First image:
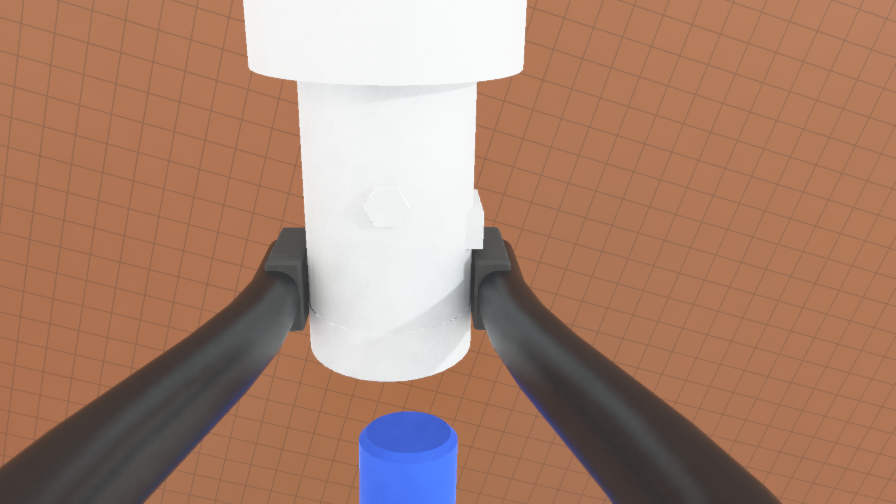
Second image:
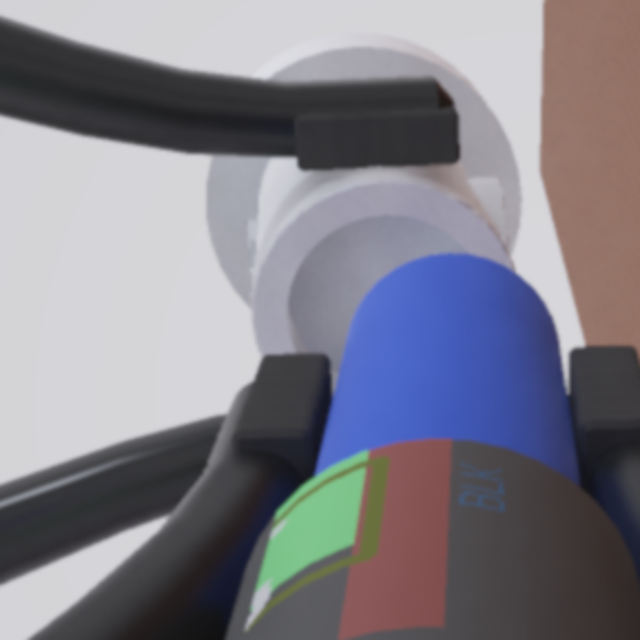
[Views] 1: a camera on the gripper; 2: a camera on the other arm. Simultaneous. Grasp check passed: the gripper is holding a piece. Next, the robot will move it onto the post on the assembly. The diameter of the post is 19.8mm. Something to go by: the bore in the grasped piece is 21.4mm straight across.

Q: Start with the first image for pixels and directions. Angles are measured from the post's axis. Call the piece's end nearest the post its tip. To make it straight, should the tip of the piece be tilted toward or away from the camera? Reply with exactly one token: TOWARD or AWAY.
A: TOWARD
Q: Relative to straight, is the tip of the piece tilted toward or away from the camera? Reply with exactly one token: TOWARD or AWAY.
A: AWAY
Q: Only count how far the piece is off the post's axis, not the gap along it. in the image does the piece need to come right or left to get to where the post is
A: right
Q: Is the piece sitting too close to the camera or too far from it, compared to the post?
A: Too close
